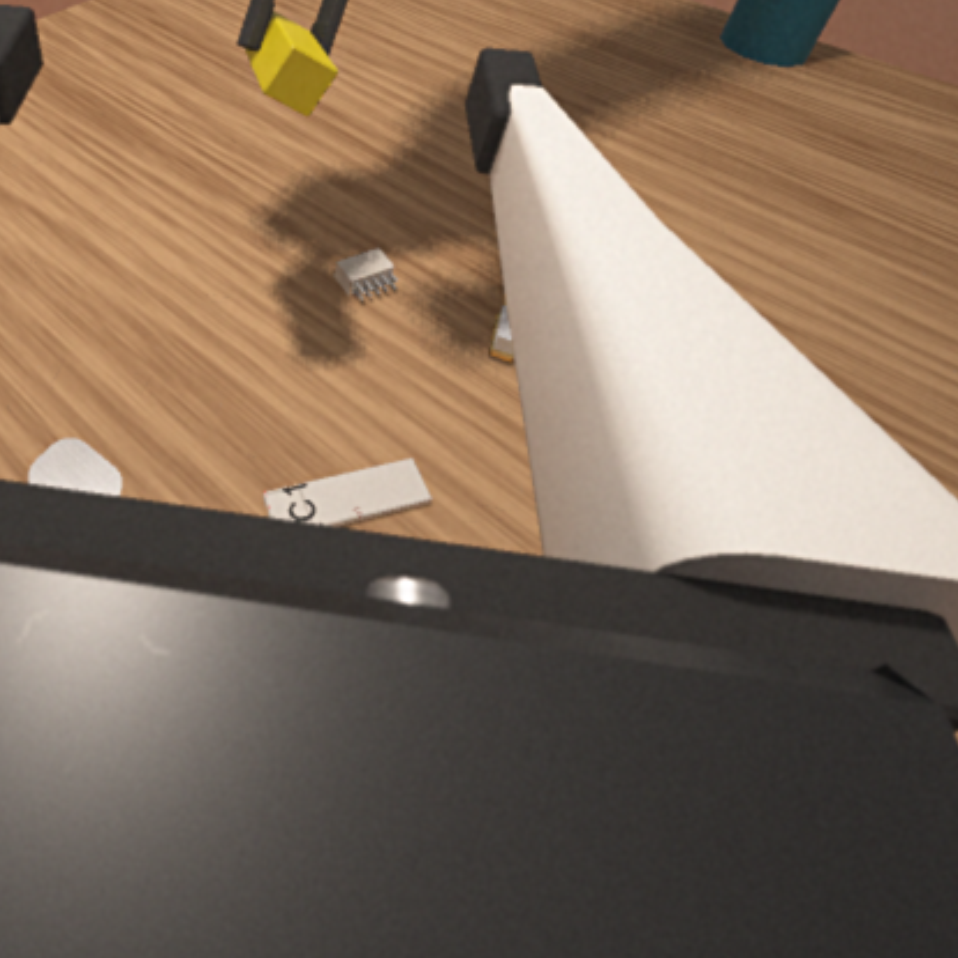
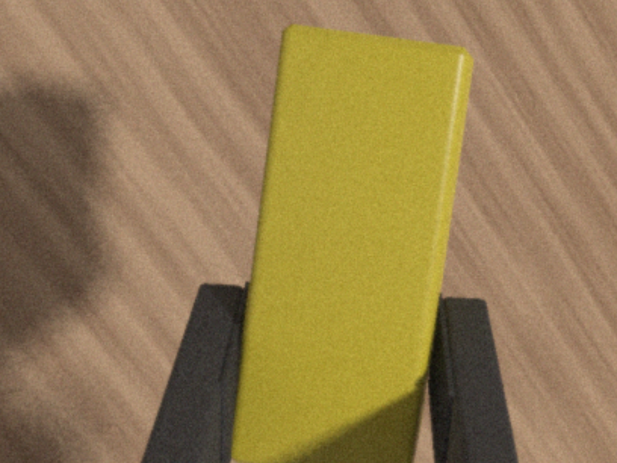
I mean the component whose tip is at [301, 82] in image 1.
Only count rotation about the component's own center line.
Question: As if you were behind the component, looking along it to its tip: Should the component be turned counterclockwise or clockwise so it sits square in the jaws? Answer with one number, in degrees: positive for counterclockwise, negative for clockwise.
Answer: -8
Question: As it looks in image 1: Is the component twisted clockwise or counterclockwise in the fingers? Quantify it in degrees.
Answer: clockwise, 8 degrees
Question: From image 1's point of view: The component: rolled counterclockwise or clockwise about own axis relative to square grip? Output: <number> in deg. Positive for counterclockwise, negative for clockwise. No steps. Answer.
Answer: -8
